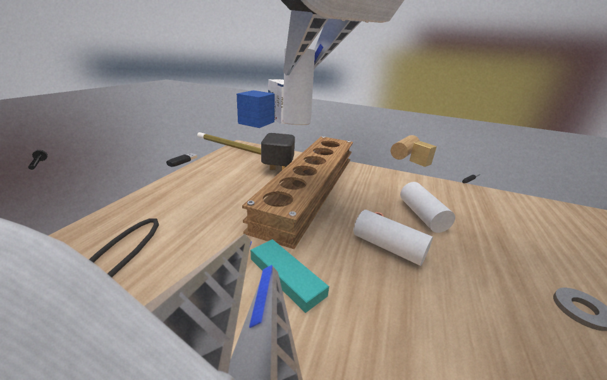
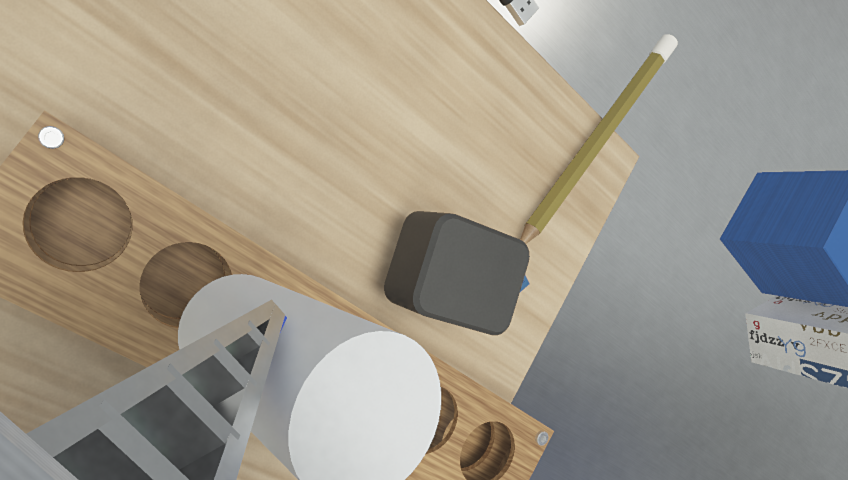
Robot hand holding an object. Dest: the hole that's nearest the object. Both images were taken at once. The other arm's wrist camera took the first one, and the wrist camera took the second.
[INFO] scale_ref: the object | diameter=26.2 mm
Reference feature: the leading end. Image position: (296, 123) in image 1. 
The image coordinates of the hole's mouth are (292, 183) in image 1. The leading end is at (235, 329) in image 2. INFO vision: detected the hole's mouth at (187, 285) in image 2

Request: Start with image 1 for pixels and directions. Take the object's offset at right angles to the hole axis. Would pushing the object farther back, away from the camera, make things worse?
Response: Yes

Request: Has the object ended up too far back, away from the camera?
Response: Yes

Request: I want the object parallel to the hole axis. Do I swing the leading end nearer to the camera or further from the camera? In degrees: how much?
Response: Further, 8 degrees

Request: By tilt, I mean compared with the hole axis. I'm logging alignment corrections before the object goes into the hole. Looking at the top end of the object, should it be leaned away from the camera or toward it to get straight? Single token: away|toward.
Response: toward

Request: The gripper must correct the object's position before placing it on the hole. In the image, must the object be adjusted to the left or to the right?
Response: To the left

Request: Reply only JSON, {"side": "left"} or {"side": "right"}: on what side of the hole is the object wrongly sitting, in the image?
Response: {"side": "right"}
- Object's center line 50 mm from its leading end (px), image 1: (299, 65)
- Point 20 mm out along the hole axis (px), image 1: (293, 165)
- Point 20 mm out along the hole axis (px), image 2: (195, 295)
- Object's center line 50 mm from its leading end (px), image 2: (334, 393)
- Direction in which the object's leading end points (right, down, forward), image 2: [-0.58, -0.09, 0.81]
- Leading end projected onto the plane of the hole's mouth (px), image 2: (201, 289)
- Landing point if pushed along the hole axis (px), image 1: (293, 181)
